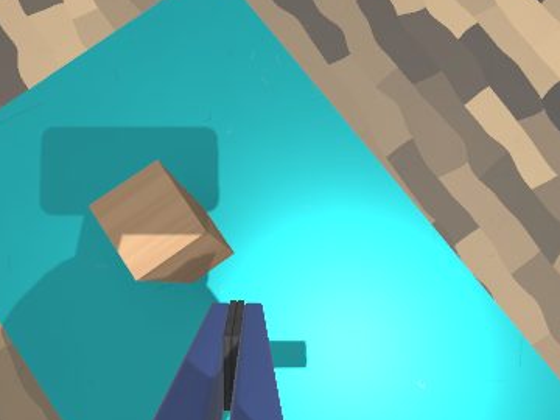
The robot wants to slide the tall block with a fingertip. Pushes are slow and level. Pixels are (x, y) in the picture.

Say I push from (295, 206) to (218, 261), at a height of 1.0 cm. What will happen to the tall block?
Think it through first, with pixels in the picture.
In the picture, it goes mostly left.
The center of mass is at (179, 235). Projected to the push's height, it's at (195, 243).
The push's line passes below the center of mass.
Pushing left, below the center of mass, turns it clockwise.
Answer: It slides, and turns clockwise by about 45° (seen from above).
